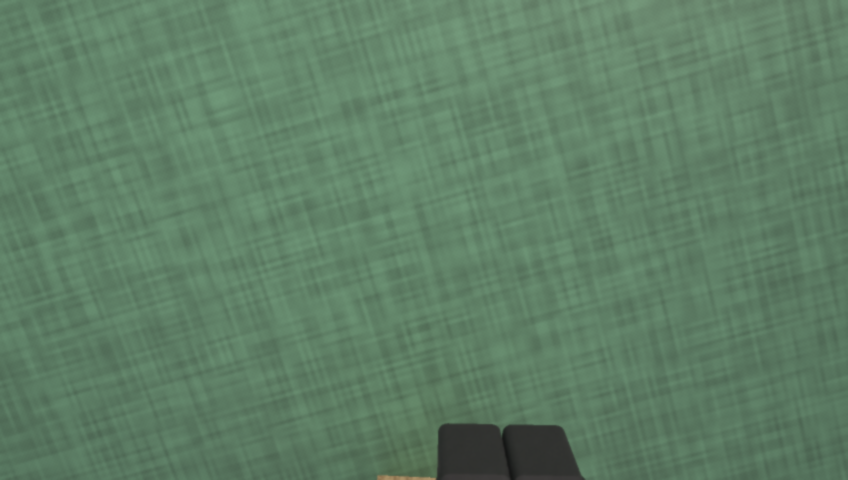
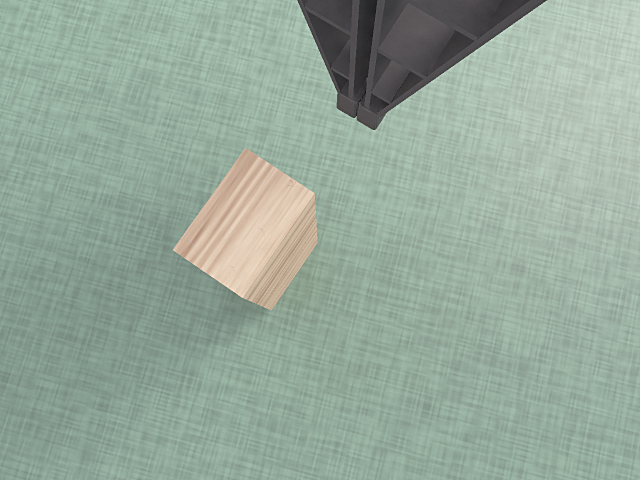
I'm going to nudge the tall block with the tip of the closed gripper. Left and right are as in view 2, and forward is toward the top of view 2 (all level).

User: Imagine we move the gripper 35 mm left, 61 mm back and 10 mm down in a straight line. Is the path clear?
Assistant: No.
